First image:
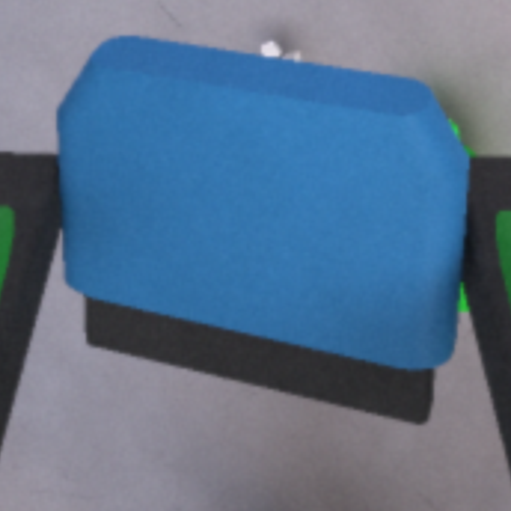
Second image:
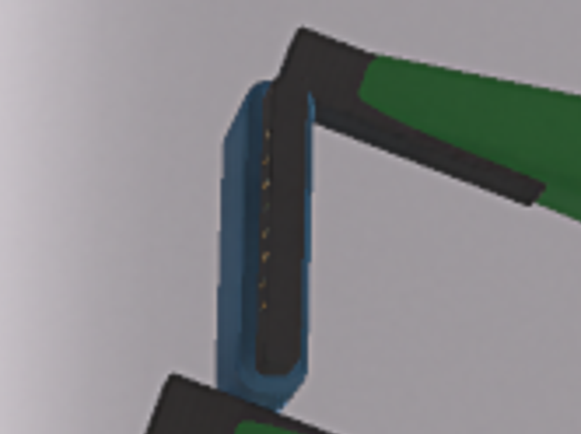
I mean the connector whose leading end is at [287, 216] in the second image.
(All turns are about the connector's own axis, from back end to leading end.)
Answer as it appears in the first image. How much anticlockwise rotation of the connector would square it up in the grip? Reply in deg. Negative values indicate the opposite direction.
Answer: +17.9
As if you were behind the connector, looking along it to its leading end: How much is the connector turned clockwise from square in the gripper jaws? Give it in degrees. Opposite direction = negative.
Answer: +17.9
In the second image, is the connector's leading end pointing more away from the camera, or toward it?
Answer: toward
